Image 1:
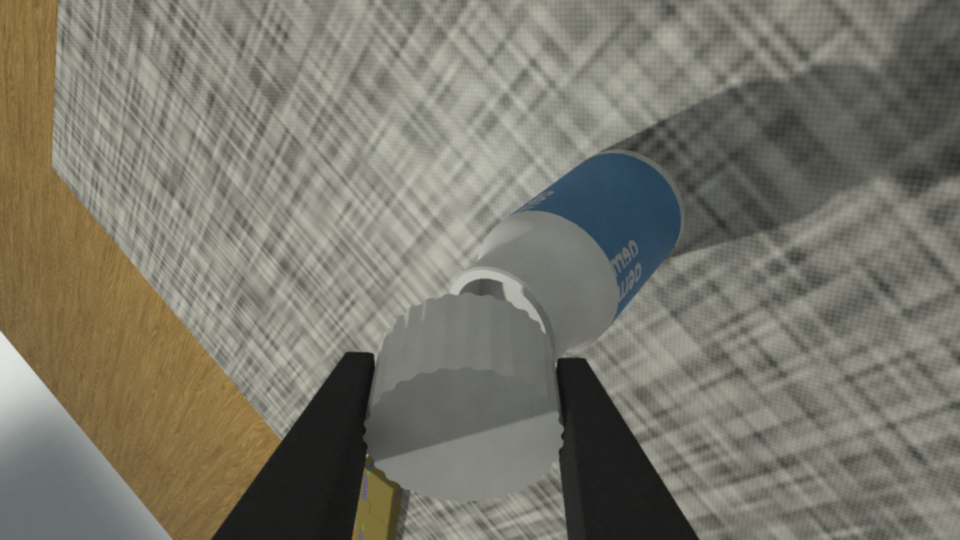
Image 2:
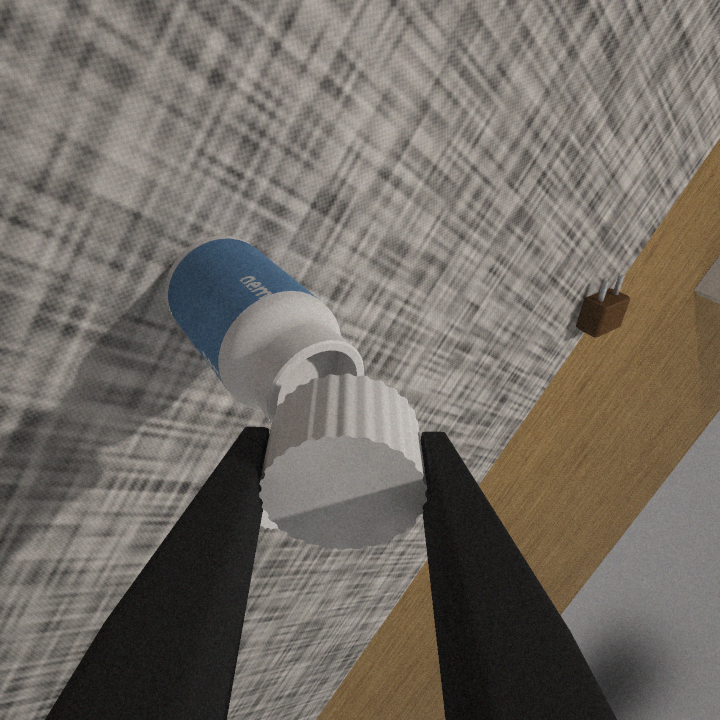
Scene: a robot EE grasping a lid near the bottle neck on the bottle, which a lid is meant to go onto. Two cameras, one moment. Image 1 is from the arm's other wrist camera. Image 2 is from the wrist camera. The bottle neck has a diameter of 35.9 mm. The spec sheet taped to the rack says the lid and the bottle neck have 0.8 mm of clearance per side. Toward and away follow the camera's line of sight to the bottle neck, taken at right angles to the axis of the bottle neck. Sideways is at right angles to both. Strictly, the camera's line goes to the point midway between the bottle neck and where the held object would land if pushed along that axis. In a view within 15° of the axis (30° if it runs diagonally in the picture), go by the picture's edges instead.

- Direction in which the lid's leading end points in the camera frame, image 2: [0.00, -0.57, 0.82]
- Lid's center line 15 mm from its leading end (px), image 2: x=344, y=470
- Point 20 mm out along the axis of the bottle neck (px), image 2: x=353, y=426
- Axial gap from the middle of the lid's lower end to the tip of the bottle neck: 19.1 mm

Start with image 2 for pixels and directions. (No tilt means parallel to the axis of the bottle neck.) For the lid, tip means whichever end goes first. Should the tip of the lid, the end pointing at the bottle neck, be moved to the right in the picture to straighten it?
No
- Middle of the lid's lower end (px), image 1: x=466, y=362
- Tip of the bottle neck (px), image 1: x=499, y=326
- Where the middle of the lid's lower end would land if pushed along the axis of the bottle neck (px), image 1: x=507, y=323
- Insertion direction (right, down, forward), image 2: [-0.56, -0.49, 0.67]
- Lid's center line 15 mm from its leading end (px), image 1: x=464, y=407

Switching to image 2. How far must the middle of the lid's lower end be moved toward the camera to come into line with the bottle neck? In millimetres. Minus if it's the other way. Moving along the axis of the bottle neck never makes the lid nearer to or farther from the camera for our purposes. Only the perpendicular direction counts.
0.5
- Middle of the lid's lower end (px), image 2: x=345, y=432
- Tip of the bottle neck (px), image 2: x=318, y=390

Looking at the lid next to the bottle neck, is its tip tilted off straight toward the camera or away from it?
Its tip is tilted off away from the camera.

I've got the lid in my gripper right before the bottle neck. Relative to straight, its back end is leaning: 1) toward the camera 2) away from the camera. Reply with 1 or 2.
1
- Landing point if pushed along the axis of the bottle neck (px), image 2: x=312, y=397
